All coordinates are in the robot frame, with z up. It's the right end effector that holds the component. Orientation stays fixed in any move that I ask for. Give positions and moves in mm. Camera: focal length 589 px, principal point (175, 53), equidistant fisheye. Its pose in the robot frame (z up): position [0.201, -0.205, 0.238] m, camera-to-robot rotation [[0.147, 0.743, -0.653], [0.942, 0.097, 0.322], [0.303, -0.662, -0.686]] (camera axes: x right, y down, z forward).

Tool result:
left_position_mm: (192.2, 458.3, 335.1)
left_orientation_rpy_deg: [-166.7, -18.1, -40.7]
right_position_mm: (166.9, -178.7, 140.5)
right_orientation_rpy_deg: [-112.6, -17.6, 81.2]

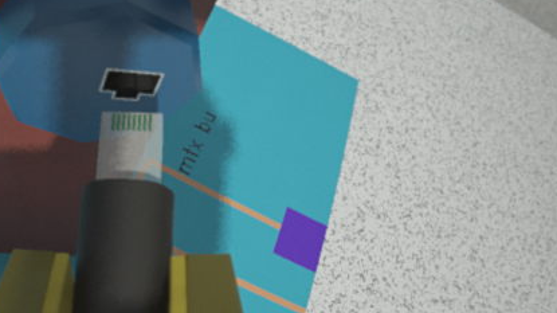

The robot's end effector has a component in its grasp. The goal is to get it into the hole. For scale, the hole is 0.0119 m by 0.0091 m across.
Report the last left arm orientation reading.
[-166.7, -18.1, -40.7]
